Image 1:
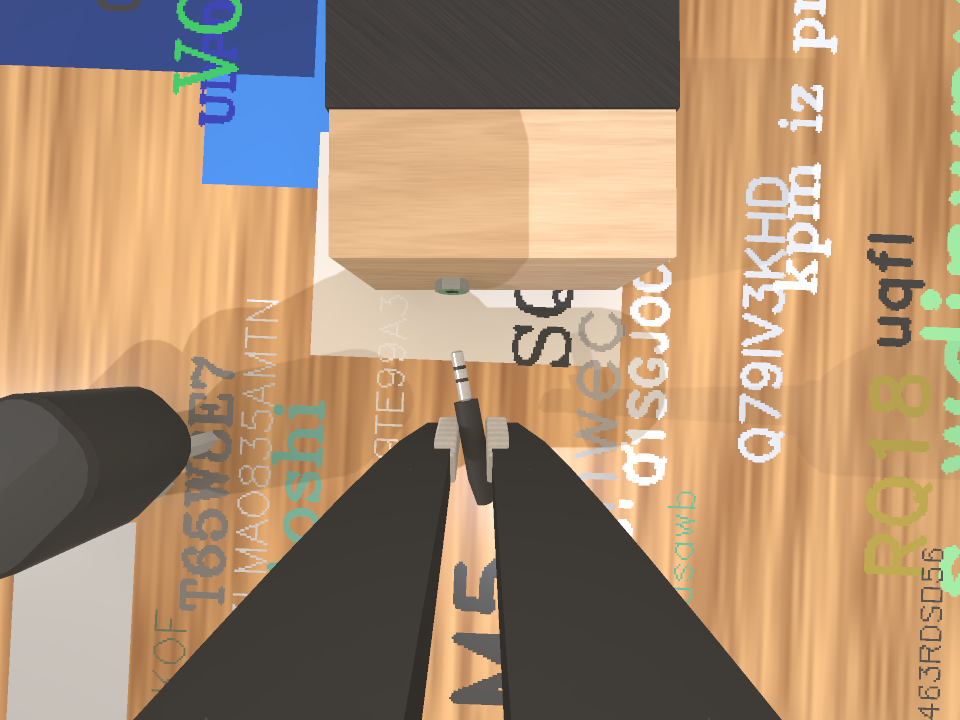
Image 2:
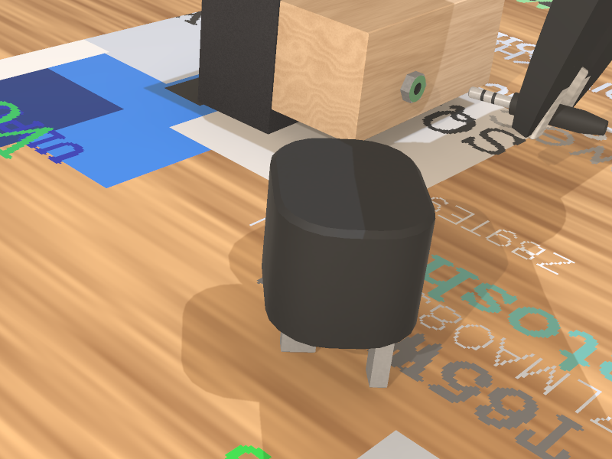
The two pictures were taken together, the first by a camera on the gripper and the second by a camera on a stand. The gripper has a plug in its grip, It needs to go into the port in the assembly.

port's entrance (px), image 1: (452, 291)
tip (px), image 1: (456, 351)
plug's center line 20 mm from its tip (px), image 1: (469, 422)
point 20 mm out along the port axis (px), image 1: (452, 360)
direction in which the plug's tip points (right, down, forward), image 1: [-0.19, -0.98, 0.03]
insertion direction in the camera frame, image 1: [0.00, -1.00, 0.01]
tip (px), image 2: (469, 91)
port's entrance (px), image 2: (417, 88)
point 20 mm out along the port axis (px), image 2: (470, 109)
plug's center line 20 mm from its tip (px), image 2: (532, 108)
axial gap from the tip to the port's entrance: 17.5 mm
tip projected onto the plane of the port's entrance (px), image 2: (422, 73)
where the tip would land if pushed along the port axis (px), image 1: (456, 288)
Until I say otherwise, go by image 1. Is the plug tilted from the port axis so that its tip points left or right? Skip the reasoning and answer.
left
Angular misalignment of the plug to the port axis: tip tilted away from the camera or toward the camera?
away
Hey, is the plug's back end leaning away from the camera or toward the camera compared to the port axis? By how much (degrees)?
2 deg toward
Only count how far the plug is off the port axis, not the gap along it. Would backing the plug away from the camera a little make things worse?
No
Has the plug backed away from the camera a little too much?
No
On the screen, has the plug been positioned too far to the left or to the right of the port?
It has been positioned too far to the right.
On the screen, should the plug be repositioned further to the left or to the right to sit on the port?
It should be repositioned further to the left.
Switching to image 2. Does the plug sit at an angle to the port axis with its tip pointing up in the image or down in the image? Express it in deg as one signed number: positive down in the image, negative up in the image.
6
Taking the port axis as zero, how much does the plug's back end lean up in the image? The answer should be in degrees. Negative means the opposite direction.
6
